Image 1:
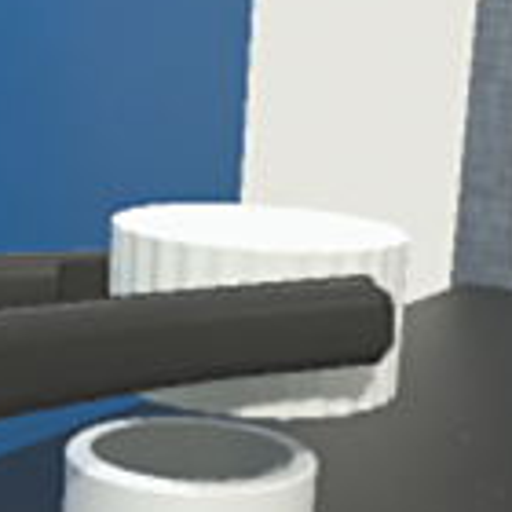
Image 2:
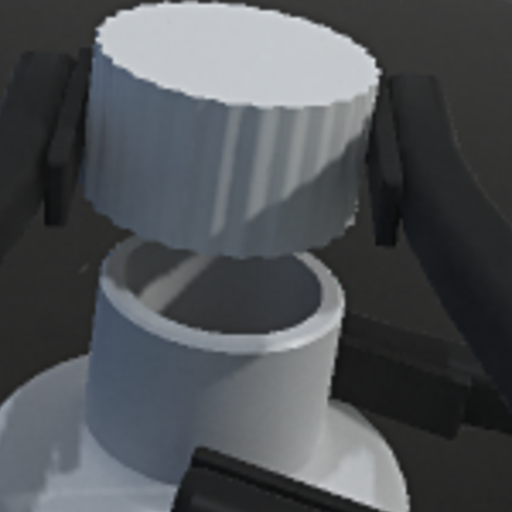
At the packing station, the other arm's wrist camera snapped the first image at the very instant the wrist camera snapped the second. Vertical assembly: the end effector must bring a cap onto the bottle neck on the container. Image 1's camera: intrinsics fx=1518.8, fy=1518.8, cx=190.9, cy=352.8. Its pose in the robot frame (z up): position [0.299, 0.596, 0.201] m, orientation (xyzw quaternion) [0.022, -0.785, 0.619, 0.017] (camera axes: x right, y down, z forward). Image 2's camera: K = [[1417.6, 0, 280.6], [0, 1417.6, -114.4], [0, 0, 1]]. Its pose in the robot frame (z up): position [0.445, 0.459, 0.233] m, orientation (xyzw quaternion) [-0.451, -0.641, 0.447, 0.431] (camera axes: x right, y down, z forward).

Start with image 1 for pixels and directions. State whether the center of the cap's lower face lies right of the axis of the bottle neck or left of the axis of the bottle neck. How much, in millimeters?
Right, 6.2 mm

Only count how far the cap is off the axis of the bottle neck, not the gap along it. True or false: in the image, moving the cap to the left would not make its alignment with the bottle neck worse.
True

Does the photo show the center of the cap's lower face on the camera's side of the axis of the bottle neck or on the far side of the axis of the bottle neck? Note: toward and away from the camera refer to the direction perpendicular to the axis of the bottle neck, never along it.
Far side

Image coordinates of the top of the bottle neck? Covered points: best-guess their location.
(191, 450)

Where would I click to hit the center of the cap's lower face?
(250, 378)

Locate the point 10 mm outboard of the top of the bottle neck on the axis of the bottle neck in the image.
(196, 364)

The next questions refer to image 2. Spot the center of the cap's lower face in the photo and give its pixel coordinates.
(218, 188)

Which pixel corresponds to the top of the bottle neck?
(223, 279)

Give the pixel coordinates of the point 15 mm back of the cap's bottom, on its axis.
(235, 70)

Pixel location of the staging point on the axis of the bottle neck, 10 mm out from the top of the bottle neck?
(235, 200)

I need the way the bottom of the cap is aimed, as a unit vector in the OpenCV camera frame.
[-0.15, 0.96, 0.23]

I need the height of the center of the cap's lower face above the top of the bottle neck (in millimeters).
7.9 mm

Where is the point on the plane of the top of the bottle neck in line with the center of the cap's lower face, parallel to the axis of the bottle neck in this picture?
(209, 248)

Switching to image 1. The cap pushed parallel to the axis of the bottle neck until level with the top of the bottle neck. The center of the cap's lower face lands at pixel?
(246, 444)
